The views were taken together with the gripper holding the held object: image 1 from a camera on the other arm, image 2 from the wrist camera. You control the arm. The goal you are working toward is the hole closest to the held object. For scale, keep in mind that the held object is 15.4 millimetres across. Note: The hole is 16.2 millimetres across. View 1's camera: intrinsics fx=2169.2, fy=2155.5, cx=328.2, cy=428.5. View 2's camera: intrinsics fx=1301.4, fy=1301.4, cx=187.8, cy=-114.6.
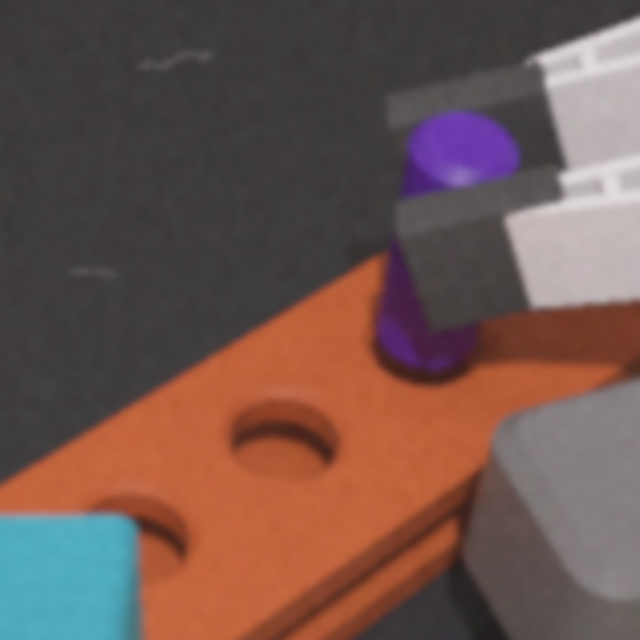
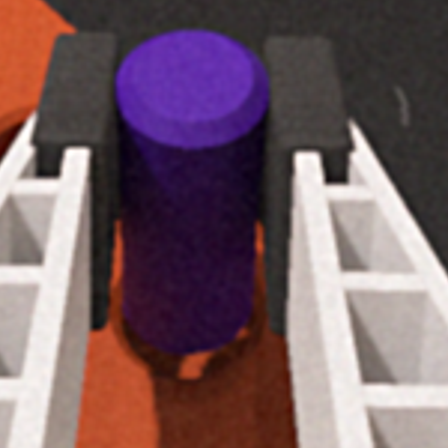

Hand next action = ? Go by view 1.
It's lined up and straight, so slide it straight in.
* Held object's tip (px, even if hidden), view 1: [425, 338]
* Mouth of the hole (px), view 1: [424, 343]
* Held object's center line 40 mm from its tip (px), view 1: [466, 141]
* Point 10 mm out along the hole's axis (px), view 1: [433, 297]
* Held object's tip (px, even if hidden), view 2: [187, 303]
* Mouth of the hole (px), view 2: [187, 308]
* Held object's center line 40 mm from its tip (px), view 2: [192, 75]
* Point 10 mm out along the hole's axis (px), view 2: [189, 259]
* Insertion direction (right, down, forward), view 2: [-0.01, 0.77, 0.64]
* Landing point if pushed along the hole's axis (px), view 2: [187, 308]
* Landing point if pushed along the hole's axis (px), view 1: [424, 343]
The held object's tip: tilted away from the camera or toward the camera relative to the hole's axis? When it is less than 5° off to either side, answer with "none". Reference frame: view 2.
none
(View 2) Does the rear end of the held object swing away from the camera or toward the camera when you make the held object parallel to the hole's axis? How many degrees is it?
0°
